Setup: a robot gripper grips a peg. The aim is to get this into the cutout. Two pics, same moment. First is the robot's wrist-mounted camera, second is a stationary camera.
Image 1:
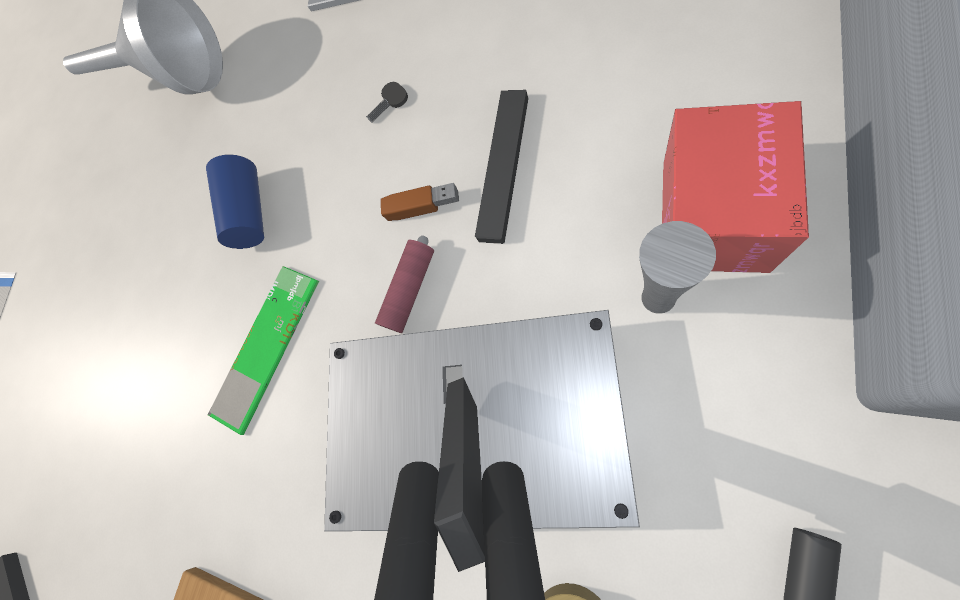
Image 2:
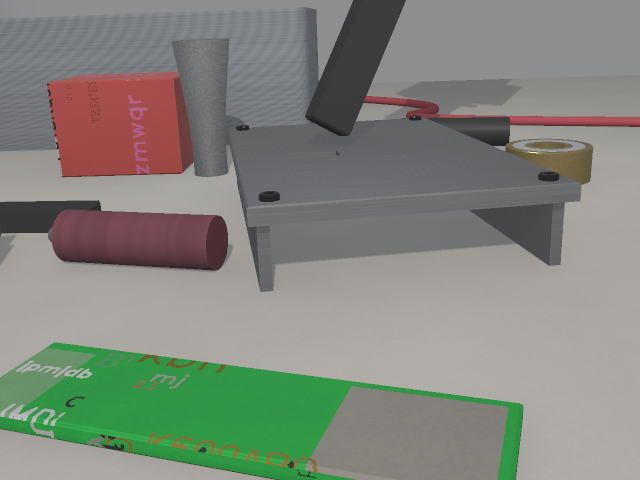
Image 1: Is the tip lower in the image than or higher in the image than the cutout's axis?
lower
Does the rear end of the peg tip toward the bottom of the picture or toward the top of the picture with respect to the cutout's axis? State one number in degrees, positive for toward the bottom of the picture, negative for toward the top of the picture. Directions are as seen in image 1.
22
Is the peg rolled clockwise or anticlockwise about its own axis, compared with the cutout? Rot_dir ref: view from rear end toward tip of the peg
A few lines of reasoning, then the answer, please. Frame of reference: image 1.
Across its tip, its midline runs from [456, 397] to [468, 392]
Matched to the cutout, that would run from [455, 395] to [469, 393]
So it's rolled about 16° anticlockwise
Answer: anticlockwise
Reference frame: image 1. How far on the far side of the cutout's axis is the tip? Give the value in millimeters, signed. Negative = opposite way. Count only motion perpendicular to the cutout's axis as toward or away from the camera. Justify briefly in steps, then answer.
Image 1: tip at [462, 394], cutout at [452, 384]
Image 2: tip at [326, 127], cutout at [313, 154]
Let g be the gap along the axis, d the offset away from image 1's camera, and s the offset downward in image 1
s ≈ 3.2 mm
In image 1 it looks -4.7 mm out along the axis: 0.32 g + 0.95 d - 0.02 s = -4.7
In image 2 it looks 7.9 mm out along the axis: 0.98 g - 0.18 d - 0.03 s = 7.9
Solving: g = 6.8 mm, d = -7.2 mm
Answer: -7.2
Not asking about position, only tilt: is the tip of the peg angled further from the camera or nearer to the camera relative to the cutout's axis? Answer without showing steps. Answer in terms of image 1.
further
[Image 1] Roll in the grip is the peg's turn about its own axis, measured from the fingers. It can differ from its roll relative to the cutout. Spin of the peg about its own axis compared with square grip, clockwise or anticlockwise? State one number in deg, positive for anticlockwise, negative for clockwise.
24
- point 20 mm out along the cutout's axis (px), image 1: [436, 379]
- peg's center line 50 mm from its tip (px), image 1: [461, 464]
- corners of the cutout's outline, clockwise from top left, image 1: [442, 366], [462, 364], [463, 402], [443, 403]
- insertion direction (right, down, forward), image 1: [0.26, 0.25, 0.93]
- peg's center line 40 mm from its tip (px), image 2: [376, 8]
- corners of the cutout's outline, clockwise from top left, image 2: [286, 153], [335, 150], [341, 155], [289, 158]
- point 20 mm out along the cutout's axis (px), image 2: [310, 86]
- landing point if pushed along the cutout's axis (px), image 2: [327, 149]
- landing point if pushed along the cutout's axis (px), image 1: [467, 395]
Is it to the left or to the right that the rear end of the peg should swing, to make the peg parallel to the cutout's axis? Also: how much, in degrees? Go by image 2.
left, 25°
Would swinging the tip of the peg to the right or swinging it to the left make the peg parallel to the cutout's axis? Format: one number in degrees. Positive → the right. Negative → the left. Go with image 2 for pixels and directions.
25
